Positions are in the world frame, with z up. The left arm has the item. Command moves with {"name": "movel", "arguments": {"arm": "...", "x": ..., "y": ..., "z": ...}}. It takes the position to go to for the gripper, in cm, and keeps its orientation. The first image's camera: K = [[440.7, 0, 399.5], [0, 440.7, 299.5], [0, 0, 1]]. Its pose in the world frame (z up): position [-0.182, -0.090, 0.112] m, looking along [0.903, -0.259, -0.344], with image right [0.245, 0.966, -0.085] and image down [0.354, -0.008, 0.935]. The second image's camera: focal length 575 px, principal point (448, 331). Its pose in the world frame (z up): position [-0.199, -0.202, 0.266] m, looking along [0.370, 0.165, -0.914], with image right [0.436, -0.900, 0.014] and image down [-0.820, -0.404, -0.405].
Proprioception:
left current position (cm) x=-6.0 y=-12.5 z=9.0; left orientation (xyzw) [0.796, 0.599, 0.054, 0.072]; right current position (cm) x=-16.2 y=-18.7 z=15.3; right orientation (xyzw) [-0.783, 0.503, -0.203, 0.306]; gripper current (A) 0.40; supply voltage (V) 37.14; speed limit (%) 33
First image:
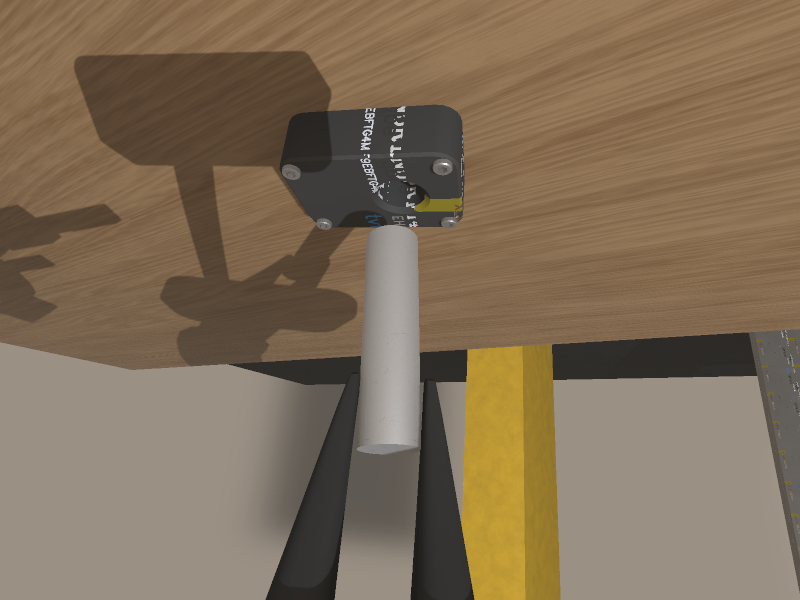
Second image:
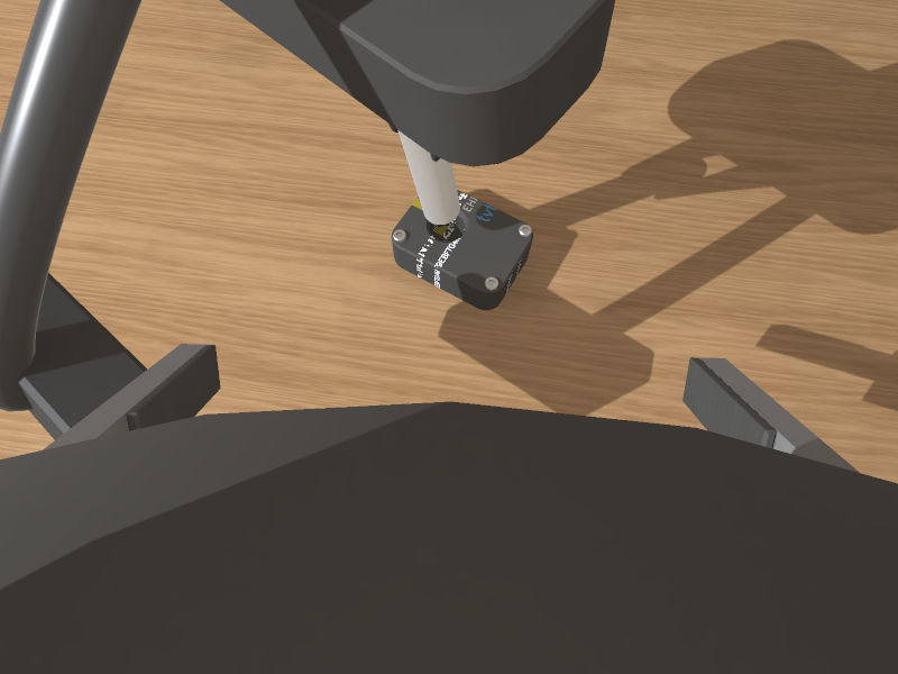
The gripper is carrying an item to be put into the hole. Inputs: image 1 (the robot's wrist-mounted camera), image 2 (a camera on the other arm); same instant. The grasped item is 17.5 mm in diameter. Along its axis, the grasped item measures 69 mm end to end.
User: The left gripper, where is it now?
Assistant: x=-6.0 y=-12.5 z=9.0
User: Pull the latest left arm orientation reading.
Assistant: [0.796, 0.599, 0.054, 0.072]
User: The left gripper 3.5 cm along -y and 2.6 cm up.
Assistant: {"name": "movel", "arguments": {"arm": "left", "x": -6.0, "y": -16.0, "z": 11.6}}
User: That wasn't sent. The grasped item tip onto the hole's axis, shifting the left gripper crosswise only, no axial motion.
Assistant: {"name": "movel", "arguments": {"arm": "left", "x": -5.4, "y": -12.5, "z": 9.0}}
